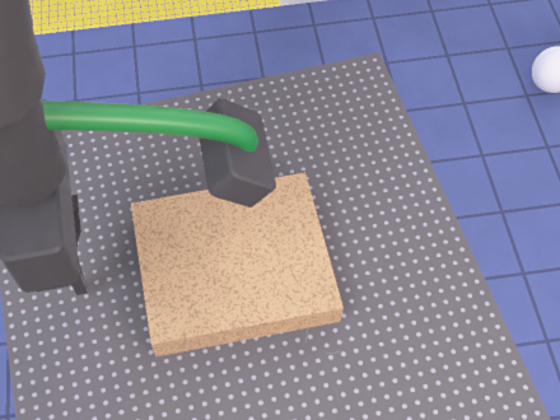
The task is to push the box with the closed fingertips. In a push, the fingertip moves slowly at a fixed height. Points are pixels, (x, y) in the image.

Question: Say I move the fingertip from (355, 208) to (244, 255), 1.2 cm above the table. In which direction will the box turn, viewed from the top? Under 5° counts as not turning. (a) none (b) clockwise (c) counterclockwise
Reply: a
